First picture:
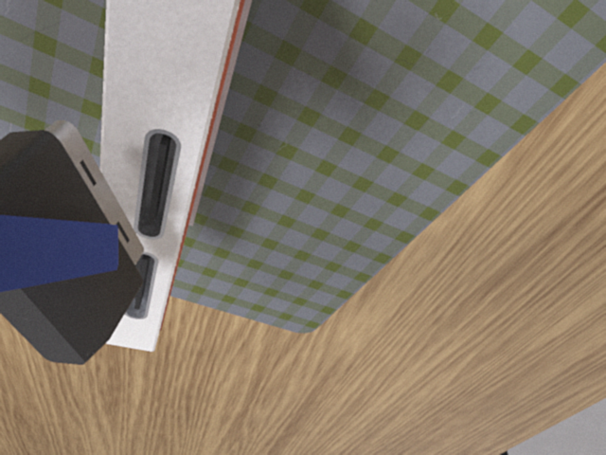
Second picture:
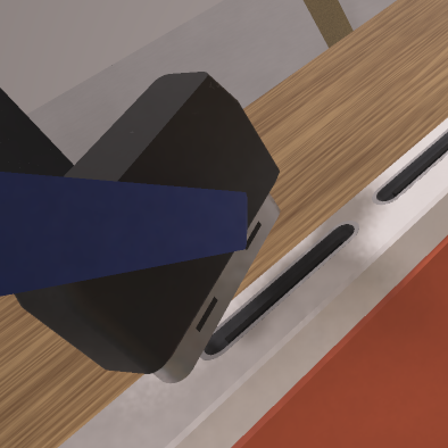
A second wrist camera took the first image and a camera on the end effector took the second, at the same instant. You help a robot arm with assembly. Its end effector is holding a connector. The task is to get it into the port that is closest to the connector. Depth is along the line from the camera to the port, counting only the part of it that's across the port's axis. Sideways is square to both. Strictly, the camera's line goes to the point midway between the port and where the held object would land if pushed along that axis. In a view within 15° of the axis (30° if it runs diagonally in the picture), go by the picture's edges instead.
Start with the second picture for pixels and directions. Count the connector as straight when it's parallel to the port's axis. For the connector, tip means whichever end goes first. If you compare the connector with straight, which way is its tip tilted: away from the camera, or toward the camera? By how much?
Away from the camera, 11 degrees
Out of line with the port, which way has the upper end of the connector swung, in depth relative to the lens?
Toward the lens
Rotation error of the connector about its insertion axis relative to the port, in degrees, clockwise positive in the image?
-30
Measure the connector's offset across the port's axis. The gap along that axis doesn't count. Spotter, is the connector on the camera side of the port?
Yes
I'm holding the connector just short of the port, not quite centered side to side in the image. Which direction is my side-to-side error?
Leftward.
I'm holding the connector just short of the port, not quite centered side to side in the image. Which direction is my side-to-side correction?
Rightward.
